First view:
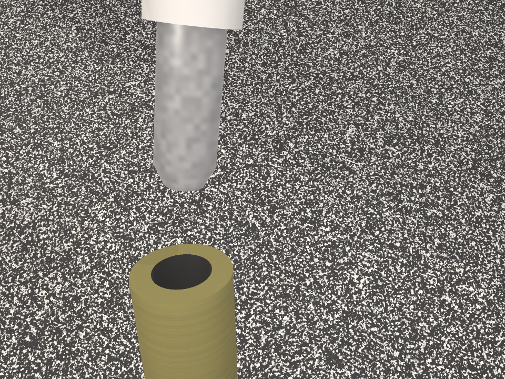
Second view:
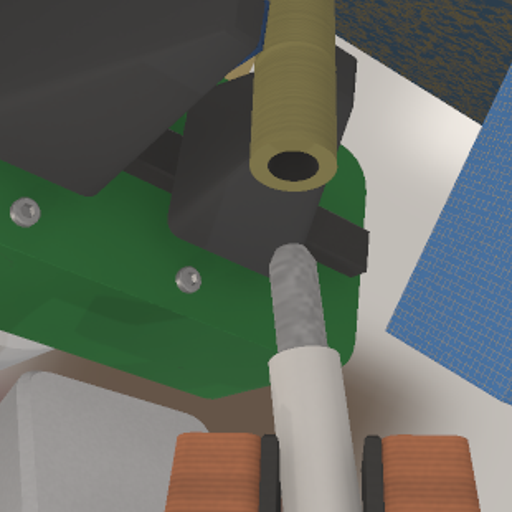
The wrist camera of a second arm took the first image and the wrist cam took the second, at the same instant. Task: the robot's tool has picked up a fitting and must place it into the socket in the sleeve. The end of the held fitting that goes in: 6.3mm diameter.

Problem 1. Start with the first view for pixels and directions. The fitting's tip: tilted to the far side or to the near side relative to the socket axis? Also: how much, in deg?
1° to the near side
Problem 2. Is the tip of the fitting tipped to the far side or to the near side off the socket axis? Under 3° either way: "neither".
neither
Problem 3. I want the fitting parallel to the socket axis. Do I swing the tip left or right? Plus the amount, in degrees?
8° right
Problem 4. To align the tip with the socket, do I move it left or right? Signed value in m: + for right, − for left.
-0.0011
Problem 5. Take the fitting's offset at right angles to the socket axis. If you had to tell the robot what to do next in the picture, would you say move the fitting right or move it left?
I'd say move it left.
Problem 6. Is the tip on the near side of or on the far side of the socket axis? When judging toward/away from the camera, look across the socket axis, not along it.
Near side
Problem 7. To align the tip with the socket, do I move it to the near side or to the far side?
Far side
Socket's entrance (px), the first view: (181, 270)
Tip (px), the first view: (183, 183)
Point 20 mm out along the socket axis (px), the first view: (164, 102)
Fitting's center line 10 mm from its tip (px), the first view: (189, 84)
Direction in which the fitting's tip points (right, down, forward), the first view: [-0.11, 0.92, 0.37]
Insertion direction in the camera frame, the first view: [0.02, 0.91, 0.42]
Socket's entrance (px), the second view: (293, 166)
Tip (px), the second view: (290, 251)
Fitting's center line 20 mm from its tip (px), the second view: (308, 396)
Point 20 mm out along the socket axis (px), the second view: (291, 294)
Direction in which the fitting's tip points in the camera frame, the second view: [-0.09, -0.85, 0.52]
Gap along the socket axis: 0.0121 m
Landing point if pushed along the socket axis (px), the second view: (292, 177)
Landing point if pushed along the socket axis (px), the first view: (192, 280)
